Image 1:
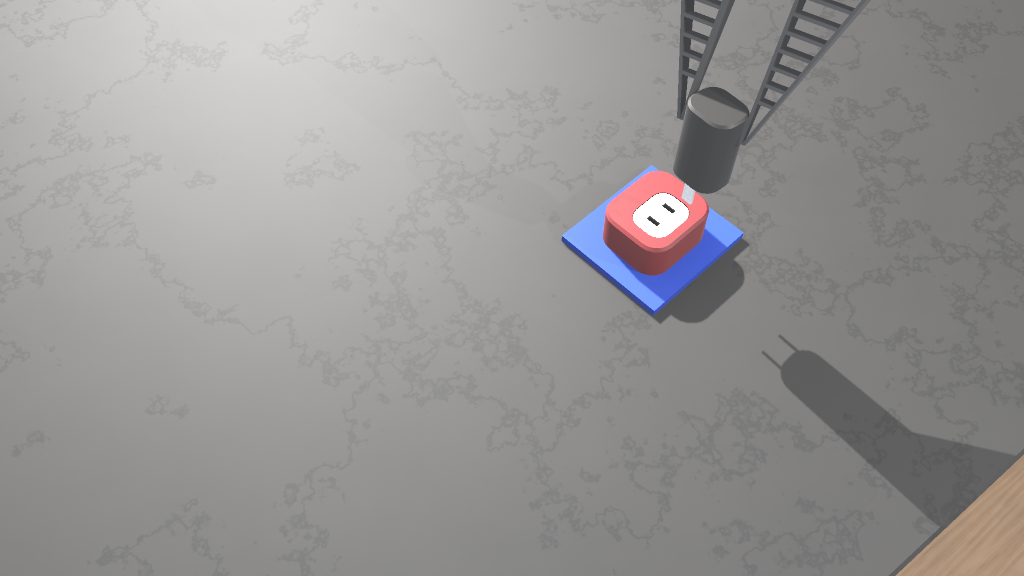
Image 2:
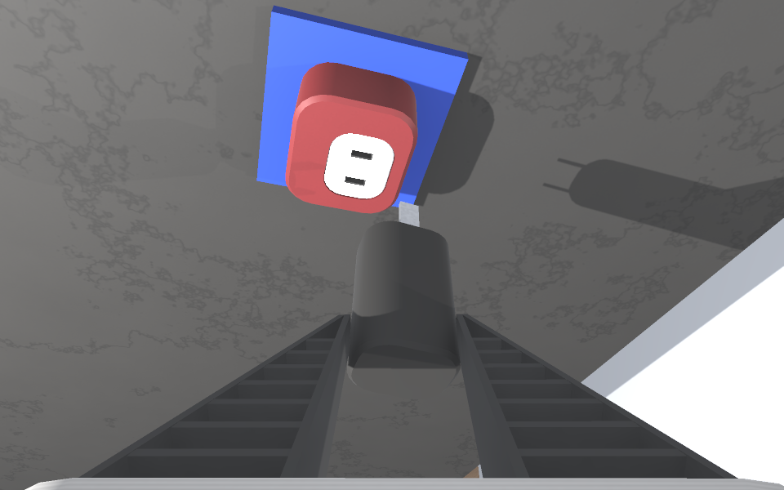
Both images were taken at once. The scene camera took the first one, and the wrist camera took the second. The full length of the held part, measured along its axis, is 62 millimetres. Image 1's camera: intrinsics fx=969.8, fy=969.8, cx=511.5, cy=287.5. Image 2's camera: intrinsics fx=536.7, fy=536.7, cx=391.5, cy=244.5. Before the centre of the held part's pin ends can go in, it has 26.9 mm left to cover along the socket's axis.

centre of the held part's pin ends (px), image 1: [695, 195]
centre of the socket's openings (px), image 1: [661, 214]
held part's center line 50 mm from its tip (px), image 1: [714, 124]
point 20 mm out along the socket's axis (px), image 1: [665, 191]
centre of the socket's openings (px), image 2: [358, 168]
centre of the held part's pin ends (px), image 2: [402, 218]
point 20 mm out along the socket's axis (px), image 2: [355, 204]
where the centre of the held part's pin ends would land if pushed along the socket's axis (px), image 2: [401, 168]
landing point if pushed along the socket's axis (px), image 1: [687, 226]

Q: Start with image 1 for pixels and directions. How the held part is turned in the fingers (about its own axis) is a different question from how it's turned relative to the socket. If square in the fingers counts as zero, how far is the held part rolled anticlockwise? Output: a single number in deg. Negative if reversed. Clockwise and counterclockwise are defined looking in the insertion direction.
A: -20

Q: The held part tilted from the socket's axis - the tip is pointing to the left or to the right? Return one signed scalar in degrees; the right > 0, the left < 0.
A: -1

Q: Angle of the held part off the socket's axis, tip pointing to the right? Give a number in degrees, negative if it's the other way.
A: -1

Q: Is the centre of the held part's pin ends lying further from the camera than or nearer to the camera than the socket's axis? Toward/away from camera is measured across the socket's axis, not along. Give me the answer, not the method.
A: nearer

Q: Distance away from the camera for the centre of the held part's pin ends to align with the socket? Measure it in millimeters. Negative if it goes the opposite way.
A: 5

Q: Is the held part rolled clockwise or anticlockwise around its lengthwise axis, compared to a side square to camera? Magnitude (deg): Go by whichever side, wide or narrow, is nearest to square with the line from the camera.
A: clockwise, 34°

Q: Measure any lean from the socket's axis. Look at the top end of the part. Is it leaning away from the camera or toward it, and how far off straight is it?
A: Away from the camera, 4 degrees

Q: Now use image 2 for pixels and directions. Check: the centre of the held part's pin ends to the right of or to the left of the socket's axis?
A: right

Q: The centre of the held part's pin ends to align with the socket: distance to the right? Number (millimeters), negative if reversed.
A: -16
